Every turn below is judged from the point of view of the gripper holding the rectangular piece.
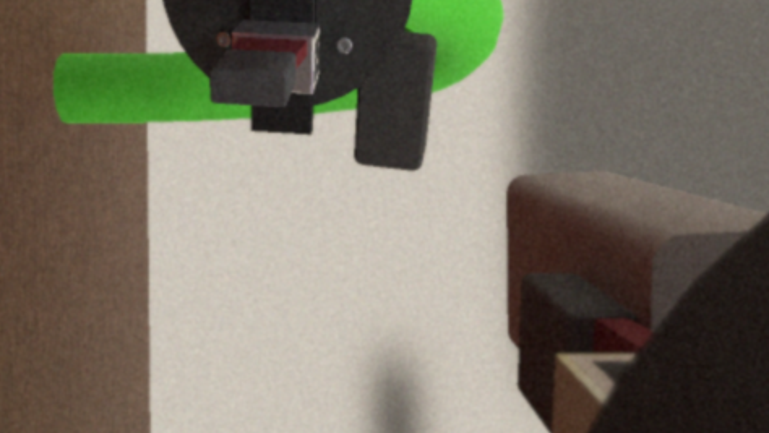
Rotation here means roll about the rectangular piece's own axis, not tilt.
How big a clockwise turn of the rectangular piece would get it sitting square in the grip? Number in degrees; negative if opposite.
+2.6
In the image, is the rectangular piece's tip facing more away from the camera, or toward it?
Away
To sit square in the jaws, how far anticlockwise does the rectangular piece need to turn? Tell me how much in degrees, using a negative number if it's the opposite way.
-2.6
